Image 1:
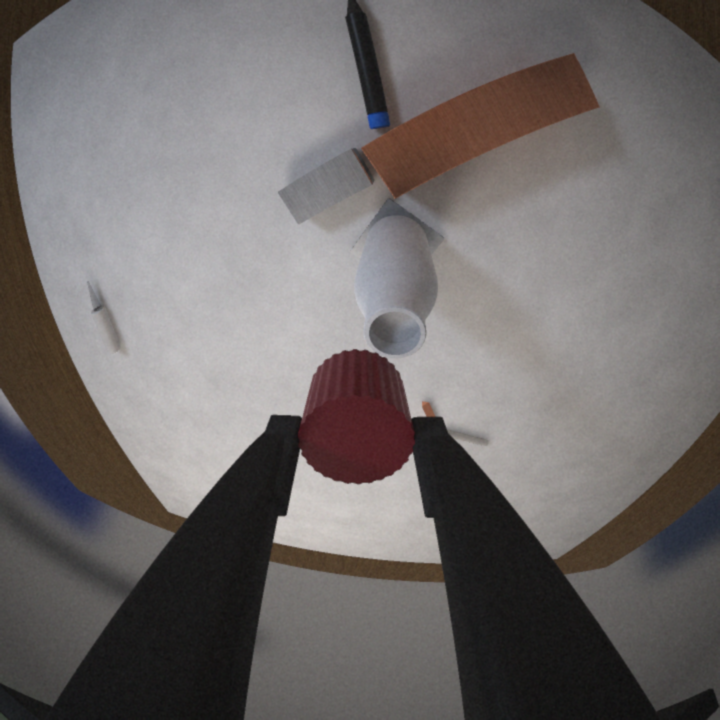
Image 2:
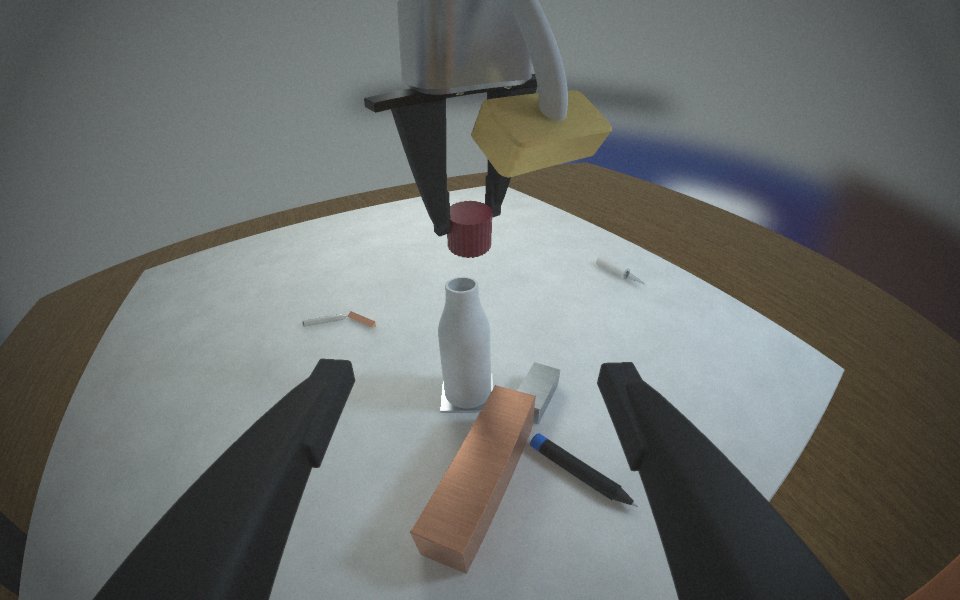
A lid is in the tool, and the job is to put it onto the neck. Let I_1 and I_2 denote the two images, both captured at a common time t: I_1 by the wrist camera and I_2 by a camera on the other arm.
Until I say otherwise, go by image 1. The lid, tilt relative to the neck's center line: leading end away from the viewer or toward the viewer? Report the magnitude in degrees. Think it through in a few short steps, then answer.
If it were straight, the lid would be seen about 44° from end-on
It's seen about 31° from end-on
Its rear end leans 44 - 31 = 13° toward the viewer, so its leading end points away from the viewer
Answer: 13° away
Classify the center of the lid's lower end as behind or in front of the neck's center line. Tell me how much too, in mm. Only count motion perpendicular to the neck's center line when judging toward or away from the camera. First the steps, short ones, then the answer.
Image 1: leading end at (357, 391), neck at (394, 334)
Image 2: leading end at (469, 244), neck at (461, 284)
Let g be the gap along the axis, d the offset away from image 1's camera, and s the offset to the right in image 1
s ≈ -12.7 mm
In image 1 it looks 21.9 mm out along the axis: 0.55 g + 0.83 d + 0.07 s = 21.9
In image 2 it looks 31.8 mm out along the axis: 0.87 g + 0.44 d - 0.22 s = 31.8
Solving: g = 29.3 mm, d = 8.1 mm
Answer: 8.1 mm behind
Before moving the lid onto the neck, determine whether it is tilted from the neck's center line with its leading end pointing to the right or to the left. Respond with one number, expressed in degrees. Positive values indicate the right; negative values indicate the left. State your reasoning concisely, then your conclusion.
Leading end at (357, 391)
30 mm back along its center line: (356, 443)
If it were straight, that would be at (346, 457)
The difference has a component of 9.2 px to the right
At about 3.27 px/mm, that's 9.2 / 3.27 = 2.8 mm
Its rear end leans asin(2.8 / 30) = 5° that way, so its leading end points to the left
Answer: -5
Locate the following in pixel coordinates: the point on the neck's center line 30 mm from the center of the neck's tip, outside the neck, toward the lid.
(393, 380)
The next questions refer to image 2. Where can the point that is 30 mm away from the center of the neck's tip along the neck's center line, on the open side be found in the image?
(460, 250)
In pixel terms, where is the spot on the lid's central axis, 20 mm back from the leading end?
(469, 223)
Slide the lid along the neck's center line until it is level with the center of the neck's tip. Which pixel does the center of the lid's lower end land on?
(470, 276)
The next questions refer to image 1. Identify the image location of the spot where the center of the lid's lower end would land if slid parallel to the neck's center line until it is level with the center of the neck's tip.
(364, 346)
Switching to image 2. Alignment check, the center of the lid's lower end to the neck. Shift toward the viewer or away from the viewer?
toward
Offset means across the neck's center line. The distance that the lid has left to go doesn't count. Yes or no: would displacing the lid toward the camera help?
Yes
